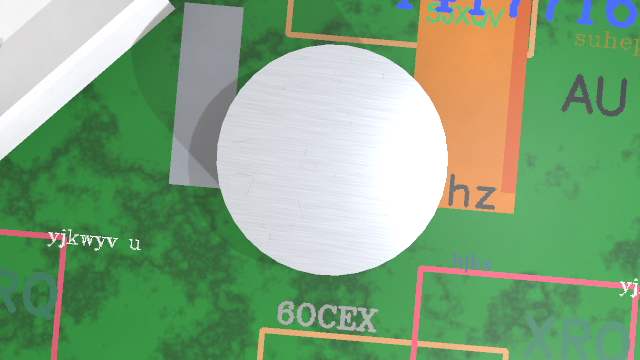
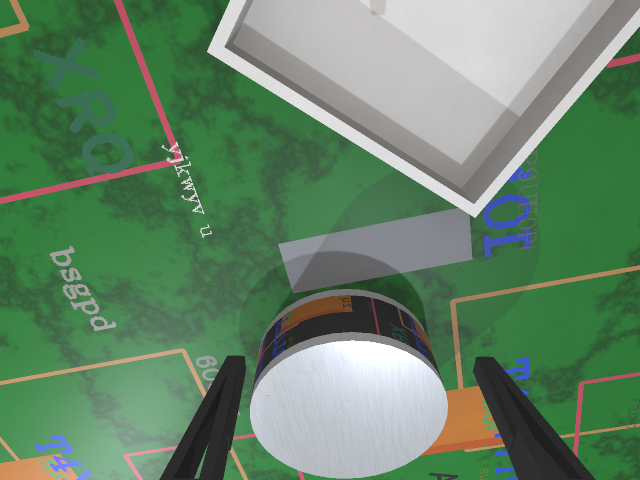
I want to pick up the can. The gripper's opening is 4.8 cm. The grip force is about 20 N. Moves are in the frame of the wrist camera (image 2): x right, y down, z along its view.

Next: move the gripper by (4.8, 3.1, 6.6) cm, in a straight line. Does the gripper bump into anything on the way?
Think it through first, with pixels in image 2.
Path of the gripper's tip: (360, 363) to (476, 397)
Height above the table: 9.6 cm to 5.3 cm
Nothing is in the way.
Answer: No.
